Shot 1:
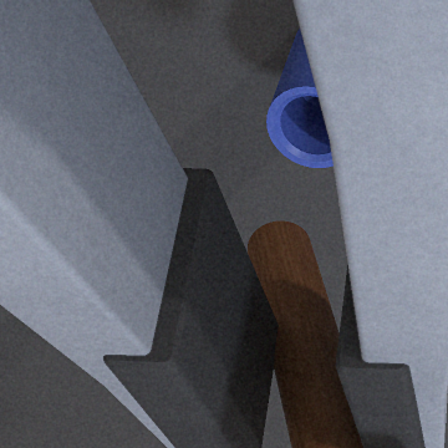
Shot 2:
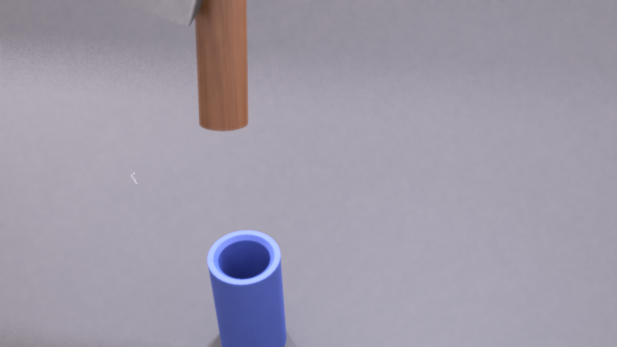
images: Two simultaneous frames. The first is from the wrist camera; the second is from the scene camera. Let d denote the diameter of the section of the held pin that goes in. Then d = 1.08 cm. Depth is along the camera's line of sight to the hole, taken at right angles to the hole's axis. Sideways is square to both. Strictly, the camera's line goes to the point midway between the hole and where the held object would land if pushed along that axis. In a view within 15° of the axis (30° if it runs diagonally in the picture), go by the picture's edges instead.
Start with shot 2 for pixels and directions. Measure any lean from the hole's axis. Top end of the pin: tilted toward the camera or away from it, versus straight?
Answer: Away

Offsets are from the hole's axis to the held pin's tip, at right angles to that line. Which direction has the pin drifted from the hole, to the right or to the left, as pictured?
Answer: It has drifted to the left.

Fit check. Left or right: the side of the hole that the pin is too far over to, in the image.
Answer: Left

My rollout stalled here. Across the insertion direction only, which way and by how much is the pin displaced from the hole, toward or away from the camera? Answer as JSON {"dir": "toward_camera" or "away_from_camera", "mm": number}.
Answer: {"dir": "away_from_camera", "mm": 1.1}

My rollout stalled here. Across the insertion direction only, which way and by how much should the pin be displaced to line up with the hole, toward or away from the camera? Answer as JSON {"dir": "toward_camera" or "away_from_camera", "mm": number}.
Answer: {"dir": "toward_camera", "mm": 1.1}

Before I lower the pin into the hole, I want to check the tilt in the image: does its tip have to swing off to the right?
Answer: Yes

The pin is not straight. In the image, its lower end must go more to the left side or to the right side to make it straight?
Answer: right

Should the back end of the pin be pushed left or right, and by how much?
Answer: Left, 5°
